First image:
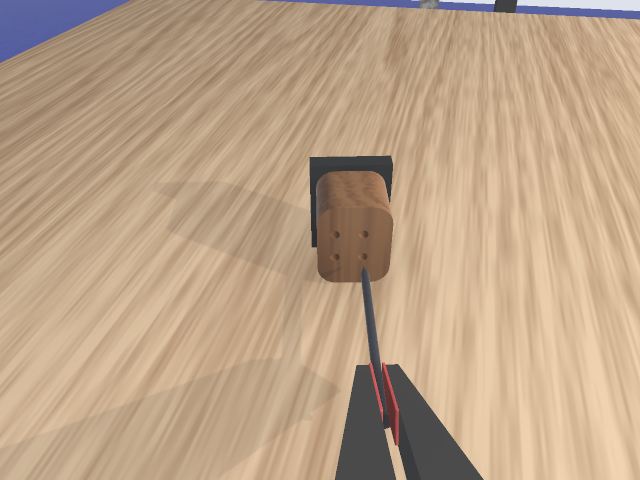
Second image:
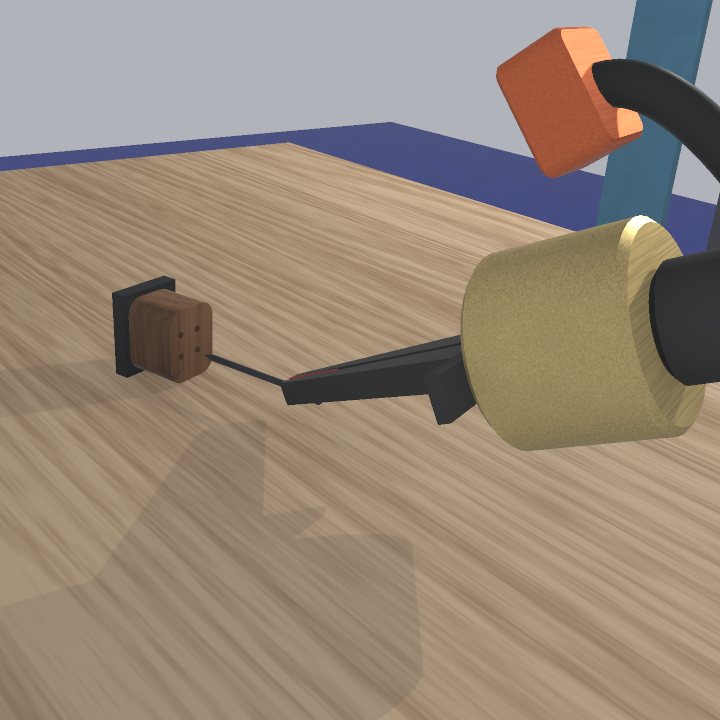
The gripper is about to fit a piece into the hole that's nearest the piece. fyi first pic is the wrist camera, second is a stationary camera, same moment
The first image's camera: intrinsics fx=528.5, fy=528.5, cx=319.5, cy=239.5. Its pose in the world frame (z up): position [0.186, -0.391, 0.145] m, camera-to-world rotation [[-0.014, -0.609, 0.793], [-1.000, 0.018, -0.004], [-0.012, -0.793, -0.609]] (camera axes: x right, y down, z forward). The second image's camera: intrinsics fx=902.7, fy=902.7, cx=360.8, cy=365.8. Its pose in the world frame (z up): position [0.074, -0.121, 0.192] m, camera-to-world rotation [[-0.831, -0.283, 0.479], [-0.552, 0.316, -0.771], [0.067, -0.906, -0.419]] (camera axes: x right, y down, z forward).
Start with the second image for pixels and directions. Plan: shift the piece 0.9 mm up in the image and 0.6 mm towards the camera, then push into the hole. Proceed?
Yes. It's already straight, so go ahead.
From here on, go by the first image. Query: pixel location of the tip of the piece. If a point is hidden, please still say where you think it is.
[363, 266]
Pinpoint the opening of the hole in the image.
[362, 256]
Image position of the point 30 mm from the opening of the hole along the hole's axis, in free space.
[369, 312]
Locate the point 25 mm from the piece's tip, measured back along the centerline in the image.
[369, 313]
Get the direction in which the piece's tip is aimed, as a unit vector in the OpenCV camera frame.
[-0.01, -0.61, 0.79]
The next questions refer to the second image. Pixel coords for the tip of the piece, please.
[204, 354]
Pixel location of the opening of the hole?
[197, 349]
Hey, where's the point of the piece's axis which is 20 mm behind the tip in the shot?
[237, 366]
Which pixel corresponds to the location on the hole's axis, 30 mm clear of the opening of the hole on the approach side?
[246, 368]
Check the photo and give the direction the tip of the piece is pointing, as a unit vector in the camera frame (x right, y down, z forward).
[-0.83, -0.28, 0.48]
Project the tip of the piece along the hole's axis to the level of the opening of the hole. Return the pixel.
[197, 352]
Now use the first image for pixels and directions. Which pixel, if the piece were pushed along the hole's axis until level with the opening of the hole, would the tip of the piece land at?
[362, 258]
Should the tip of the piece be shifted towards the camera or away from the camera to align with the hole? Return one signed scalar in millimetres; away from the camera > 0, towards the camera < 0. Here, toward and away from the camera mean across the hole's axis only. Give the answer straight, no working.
-1.1
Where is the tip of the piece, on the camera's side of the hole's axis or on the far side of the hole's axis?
Far side
